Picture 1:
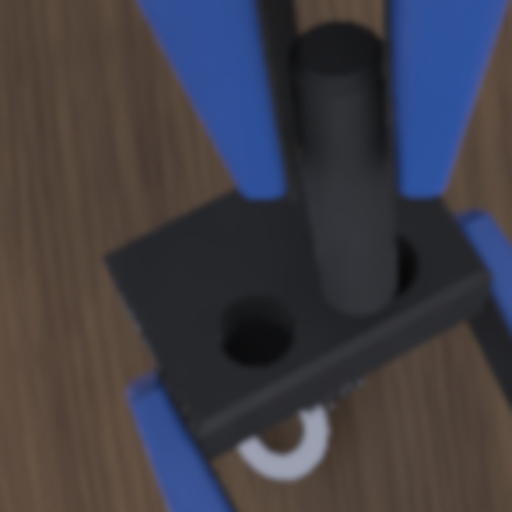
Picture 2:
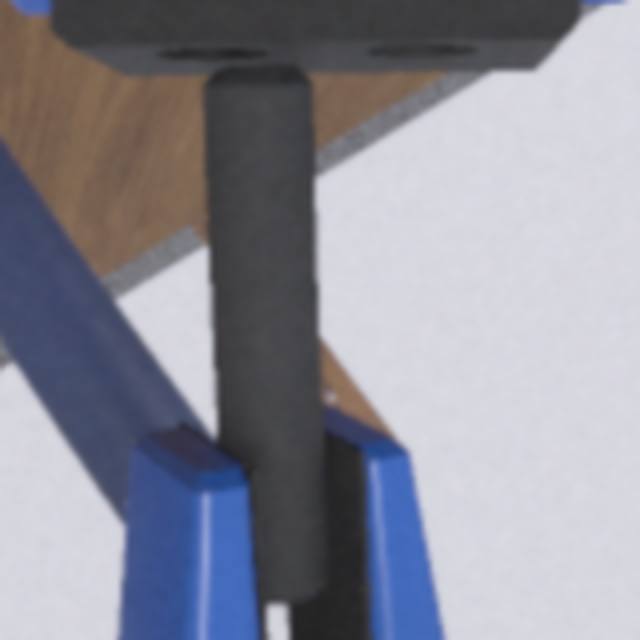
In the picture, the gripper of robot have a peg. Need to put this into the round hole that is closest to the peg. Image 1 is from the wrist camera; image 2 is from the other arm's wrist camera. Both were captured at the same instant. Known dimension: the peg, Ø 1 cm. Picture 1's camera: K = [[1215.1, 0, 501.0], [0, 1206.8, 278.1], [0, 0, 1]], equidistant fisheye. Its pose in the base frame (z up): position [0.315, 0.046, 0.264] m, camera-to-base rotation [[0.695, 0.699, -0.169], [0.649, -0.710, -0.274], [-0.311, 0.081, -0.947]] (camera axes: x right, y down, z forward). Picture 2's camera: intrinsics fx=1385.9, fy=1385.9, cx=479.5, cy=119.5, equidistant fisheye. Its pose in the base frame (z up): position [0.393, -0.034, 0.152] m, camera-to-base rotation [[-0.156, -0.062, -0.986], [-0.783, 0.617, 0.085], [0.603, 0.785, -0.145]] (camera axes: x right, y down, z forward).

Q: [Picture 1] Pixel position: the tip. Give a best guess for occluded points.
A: (359,286)

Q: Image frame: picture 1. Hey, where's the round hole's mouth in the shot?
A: (380,264)

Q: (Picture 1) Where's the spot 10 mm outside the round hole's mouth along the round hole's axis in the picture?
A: (384,235)

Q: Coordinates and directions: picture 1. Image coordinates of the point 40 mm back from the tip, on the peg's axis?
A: (341,106)

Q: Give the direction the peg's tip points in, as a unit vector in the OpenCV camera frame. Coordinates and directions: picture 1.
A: [-0.05, 0.47, 0.88]

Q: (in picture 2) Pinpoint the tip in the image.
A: (257,67)

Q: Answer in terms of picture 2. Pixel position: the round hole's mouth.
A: (211,54)

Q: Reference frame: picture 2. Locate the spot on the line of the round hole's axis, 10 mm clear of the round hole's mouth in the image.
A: (212,165)

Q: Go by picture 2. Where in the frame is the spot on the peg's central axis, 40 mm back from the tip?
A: (273,497)

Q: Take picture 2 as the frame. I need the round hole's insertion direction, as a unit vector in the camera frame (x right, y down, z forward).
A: [-0.02, -1.00, 0.07]

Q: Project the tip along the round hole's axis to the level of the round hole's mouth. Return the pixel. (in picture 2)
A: (257,51)

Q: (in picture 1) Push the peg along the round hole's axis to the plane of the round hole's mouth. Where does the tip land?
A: (359,290)

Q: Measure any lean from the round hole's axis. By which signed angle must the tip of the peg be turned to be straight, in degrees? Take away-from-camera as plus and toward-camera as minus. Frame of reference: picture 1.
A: +7°

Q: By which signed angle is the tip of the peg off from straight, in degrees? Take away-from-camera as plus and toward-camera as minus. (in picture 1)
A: -7°

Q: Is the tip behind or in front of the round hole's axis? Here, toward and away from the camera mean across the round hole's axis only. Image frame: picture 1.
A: in front

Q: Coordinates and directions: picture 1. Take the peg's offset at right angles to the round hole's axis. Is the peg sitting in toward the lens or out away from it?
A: in

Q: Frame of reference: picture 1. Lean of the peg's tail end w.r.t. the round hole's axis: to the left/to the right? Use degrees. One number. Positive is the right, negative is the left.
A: -5

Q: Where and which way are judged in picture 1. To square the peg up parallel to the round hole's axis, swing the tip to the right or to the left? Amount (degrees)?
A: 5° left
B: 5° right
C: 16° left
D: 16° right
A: A

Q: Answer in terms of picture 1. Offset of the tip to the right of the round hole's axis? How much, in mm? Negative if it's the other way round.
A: -2.5

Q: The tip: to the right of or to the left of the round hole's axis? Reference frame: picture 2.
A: right

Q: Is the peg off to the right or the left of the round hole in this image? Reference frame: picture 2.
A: The right

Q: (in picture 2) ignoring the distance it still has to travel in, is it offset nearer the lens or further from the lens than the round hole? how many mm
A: nearer the lens, 2.4 mm

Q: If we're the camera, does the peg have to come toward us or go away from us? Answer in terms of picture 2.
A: away from us
